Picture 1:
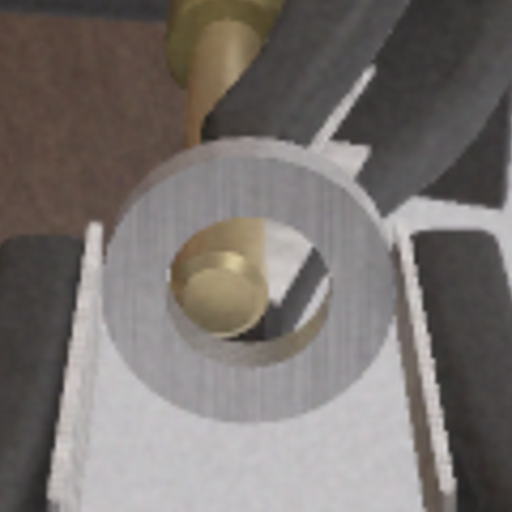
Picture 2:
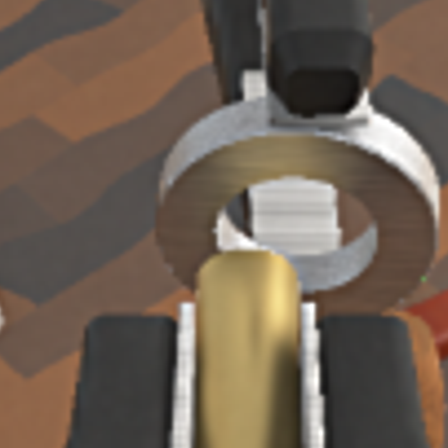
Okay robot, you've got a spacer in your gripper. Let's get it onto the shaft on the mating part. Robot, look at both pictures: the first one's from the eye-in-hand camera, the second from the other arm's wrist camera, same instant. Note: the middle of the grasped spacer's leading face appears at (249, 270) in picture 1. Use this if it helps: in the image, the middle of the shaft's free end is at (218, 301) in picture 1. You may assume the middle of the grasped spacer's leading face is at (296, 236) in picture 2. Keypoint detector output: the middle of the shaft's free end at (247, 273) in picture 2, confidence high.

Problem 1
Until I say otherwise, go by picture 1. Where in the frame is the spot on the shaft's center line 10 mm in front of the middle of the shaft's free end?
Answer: (216, 361)

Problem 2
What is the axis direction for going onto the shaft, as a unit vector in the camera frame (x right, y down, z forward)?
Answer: [-0.02, -0.39, 0.92]

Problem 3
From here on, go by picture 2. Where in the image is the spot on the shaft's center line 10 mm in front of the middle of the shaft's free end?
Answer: (247, 195)

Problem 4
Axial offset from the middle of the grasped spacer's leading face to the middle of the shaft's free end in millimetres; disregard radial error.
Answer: 2.0 mm

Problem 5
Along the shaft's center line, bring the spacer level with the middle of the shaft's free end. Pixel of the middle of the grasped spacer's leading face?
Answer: (297, 253)

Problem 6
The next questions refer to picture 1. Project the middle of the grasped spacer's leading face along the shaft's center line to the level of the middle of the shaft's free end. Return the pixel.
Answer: (249, 259)

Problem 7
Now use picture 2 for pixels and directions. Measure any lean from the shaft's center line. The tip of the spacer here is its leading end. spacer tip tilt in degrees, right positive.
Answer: -4

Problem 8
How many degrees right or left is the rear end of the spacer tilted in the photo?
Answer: 4° right.

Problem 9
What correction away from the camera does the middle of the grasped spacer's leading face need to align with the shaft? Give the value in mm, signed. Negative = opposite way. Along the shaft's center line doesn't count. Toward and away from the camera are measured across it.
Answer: 2.6

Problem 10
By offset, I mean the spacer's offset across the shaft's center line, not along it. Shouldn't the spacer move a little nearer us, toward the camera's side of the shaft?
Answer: No

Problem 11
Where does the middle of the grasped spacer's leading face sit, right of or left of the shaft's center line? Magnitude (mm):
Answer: right, 4.4 mm

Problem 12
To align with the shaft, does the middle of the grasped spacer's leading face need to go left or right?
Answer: left

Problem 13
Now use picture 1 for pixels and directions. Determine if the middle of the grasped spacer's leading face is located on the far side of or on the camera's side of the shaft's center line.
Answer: camera's side

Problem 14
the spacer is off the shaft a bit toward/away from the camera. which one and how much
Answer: toward, 4.4 mm
